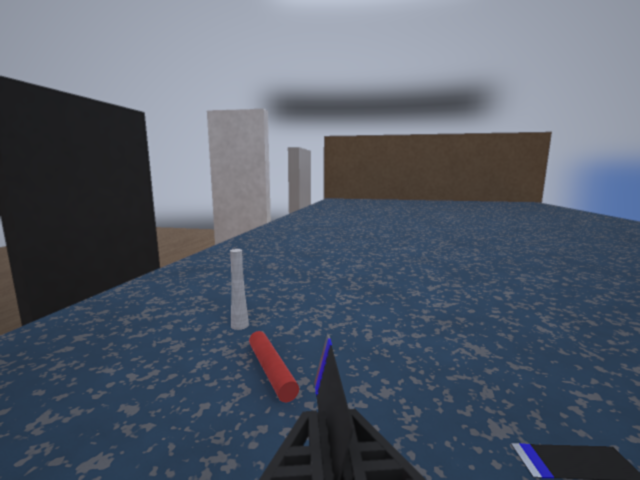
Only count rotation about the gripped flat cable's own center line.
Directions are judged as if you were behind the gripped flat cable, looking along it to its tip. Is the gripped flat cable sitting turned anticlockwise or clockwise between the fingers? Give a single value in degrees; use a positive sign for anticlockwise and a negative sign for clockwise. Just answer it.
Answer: -15

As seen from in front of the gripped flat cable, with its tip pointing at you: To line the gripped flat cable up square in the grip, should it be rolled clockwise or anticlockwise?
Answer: Clockwise

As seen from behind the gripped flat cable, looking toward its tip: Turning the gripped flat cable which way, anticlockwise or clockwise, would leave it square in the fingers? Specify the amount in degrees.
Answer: Anticlockwise, 15°

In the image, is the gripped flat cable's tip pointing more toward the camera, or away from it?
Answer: Away

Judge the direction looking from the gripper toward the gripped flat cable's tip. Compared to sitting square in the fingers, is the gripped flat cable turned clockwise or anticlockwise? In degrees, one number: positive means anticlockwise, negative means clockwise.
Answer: -15
